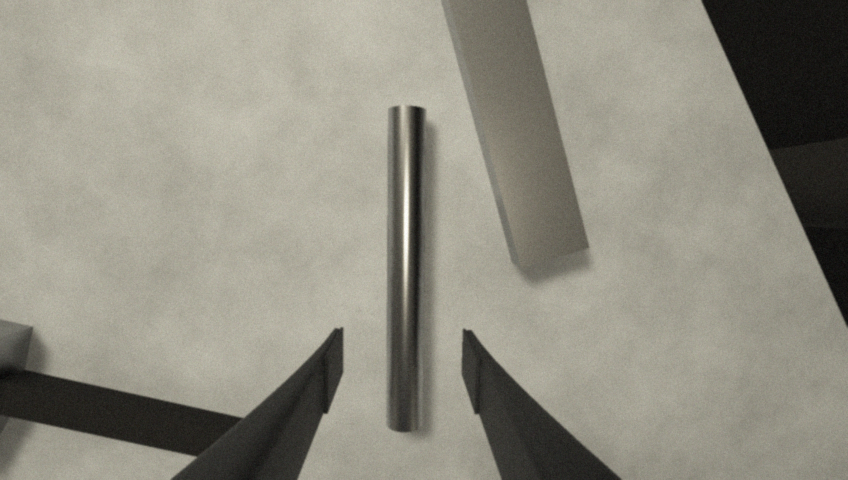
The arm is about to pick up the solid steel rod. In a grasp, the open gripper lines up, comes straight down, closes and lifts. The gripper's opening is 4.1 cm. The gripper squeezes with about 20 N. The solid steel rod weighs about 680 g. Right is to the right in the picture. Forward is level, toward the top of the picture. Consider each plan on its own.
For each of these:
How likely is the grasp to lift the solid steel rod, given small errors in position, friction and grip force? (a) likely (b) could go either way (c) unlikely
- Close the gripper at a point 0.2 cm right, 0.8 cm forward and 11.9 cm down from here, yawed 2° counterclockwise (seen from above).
b
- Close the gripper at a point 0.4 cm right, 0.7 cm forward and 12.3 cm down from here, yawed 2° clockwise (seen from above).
a
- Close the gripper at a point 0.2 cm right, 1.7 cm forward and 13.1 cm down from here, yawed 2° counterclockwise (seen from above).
a
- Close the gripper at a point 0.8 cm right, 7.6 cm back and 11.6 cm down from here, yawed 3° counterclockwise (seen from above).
c
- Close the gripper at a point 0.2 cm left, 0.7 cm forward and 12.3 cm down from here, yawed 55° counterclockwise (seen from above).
c
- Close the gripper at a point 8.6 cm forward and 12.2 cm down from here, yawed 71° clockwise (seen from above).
c
